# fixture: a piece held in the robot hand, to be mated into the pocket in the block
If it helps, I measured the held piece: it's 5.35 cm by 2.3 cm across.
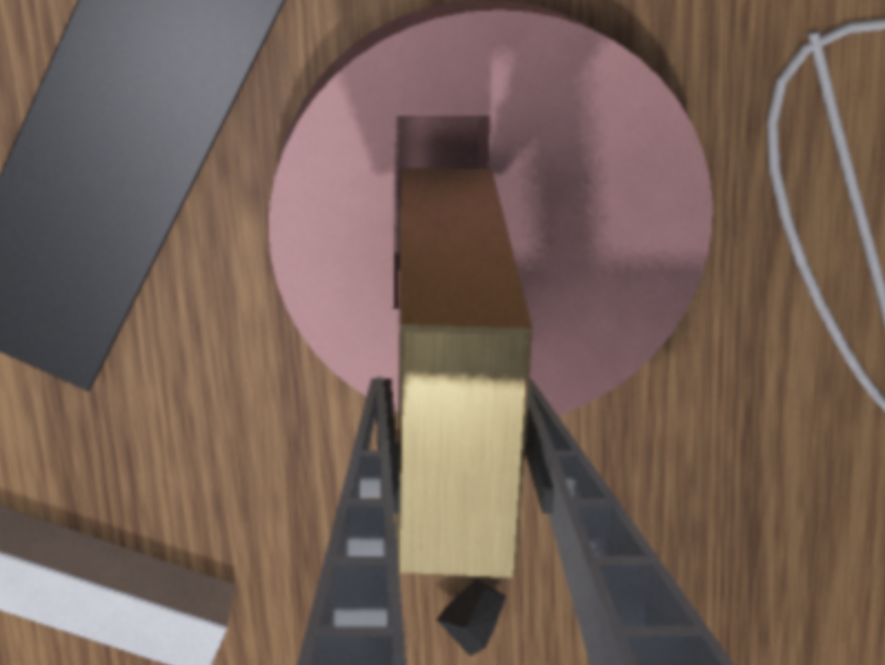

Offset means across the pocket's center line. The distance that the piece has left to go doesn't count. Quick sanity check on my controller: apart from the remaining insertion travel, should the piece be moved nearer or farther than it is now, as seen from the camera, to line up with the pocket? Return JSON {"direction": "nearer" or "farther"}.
{"direction": "nearer"}

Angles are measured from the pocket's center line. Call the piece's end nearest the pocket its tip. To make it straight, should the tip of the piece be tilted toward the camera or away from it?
The tip should be tilted 2° away from the camera.

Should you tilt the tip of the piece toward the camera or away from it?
away

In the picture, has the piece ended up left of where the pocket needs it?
Yes

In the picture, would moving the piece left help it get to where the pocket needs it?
No
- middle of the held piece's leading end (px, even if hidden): (443, 262)
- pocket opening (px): (440, 214)
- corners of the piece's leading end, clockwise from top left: (404, 169), (488, 171), (480, 349), (401, 347)
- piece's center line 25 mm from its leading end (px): (447, 309)
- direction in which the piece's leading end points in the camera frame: [0.06, -0.29, 0.95]
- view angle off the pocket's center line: 21 deg
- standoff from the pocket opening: 10 mm
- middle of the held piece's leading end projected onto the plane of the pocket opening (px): (439, 247)
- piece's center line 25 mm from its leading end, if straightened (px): (454, 304)
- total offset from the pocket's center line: 10 mm
